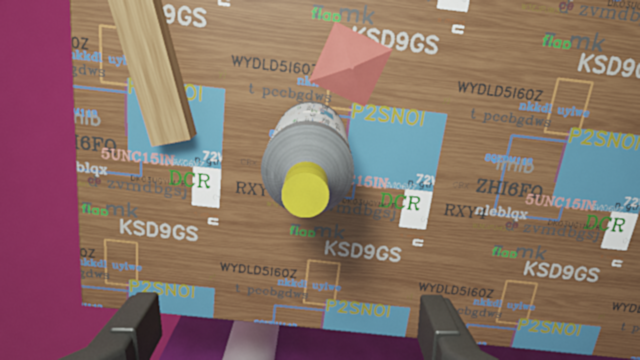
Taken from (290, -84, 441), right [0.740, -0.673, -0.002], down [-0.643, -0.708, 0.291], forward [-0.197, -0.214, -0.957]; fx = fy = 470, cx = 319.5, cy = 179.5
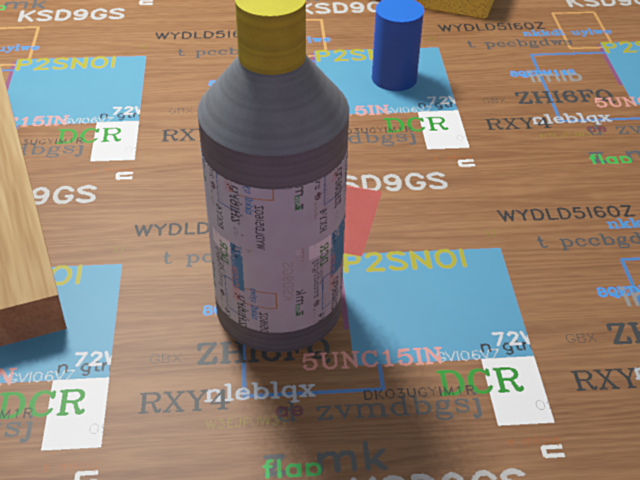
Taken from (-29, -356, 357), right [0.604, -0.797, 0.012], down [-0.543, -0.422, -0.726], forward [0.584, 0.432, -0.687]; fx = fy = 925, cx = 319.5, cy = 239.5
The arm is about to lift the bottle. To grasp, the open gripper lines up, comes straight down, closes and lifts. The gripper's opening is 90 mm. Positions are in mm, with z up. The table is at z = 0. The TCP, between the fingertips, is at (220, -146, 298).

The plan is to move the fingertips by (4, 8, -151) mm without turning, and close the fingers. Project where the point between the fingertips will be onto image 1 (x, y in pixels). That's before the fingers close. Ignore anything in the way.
(300, 173)

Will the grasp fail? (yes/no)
no
